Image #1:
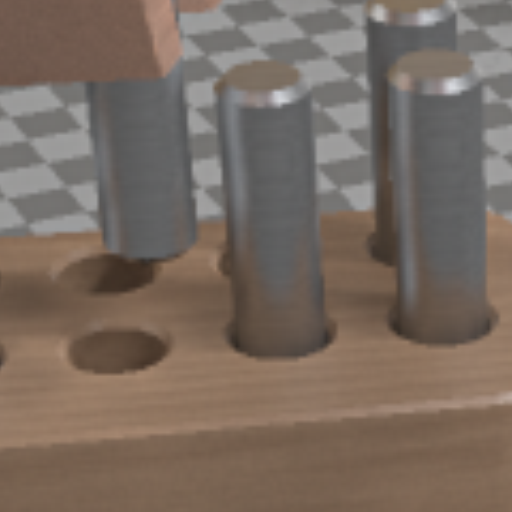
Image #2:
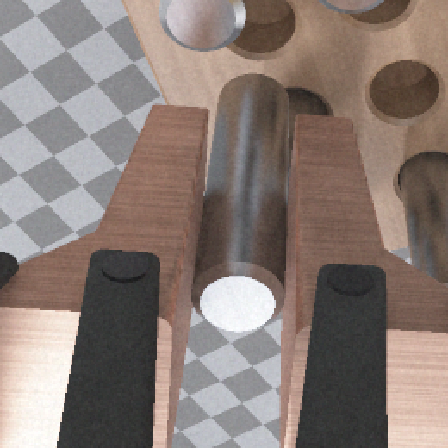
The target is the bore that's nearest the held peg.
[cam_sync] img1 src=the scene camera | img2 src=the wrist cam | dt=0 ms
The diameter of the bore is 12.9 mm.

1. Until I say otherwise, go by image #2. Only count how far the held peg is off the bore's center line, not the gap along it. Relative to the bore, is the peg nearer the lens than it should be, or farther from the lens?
Farther
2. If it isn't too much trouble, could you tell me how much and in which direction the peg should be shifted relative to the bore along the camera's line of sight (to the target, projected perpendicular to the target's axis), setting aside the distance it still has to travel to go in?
6.2 mm toward the camera
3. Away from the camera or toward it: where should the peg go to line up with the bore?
Toward it
